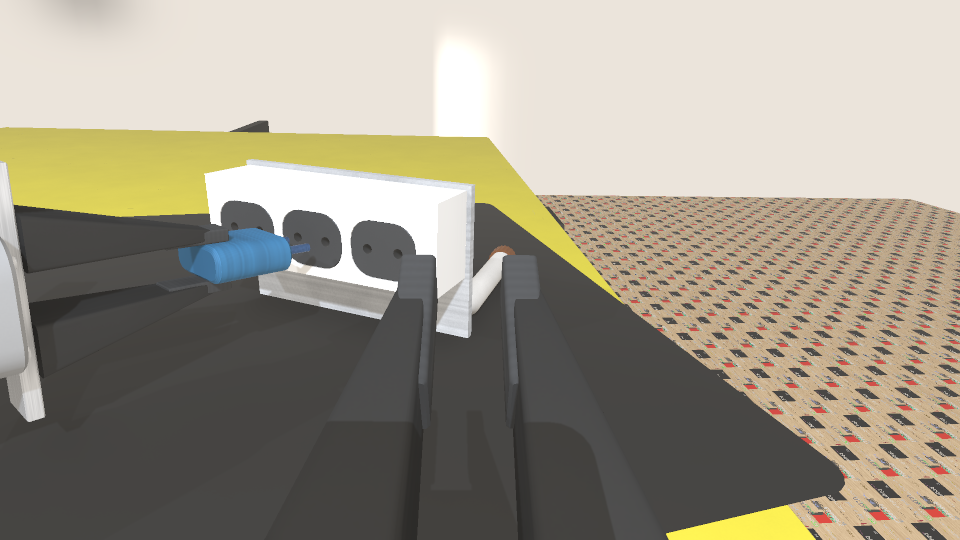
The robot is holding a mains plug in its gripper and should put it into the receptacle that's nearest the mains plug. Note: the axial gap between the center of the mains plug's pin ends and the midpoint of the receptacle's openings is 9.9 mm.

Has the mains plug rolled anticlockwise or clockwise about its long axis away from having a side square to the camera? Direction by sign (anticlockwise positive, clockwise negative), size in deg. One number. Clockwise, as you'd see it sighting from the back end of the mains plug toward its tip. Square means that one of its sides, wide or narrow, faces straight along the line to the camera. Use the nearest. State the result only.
-17
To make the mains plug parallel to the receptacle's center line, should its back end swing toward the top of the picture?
no
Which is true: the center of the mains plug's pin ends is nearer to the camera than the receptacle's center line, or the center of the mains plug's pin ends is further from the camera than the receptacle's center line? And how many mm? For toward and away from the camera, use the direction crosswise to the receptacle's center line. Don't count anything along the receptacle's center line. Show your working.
Tip at [298, 243], receptacle at [311, 239]
Gap along the axis ≈ 9.9 mm
Pushed straight in, it lands at [309, 239]
Its miss has a component of 1.5 px further from the camera
Scale that way ≈ 1.36 px/mm
Offset = 1.5 / 1.36 = 1.1 mm
So: 1.1 mm further
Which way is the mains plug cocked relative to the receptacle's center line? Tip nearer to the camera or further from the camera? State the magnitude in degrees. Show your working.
If it were straight, the mains plug would be seen about 43° from end-on
It's seen about 57° from end-on
Its back end leans 57 - 43 = 14° further from the camera, so its tip points nearer to the camera
So: 14 degrees nearer
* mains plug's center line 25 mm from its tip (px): [256, 250]
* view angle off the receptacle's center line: 42 degrees
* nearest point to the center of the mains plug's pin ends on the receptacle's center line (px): [299, 244]
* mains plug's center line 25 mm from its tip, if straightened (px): [266, 256]
